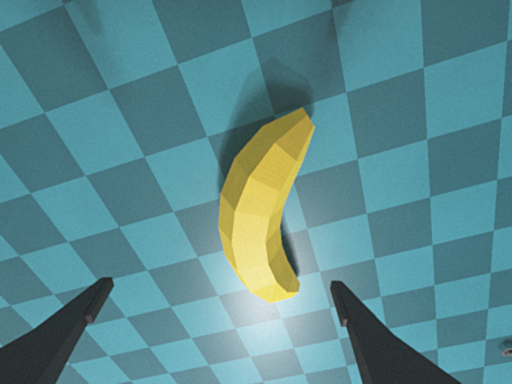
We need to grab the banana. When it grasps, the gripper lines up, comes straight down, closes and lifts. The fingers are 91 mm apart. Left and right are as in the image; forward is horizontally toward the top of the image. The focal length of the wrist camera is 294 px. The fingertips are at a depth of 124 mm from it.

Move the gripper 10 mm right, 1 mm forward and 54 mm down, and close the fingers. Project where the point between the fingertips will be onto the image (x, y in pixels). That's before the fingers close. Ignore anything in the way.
[248, 213]

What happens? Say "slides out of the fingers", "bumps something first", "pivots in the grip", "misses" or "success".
success
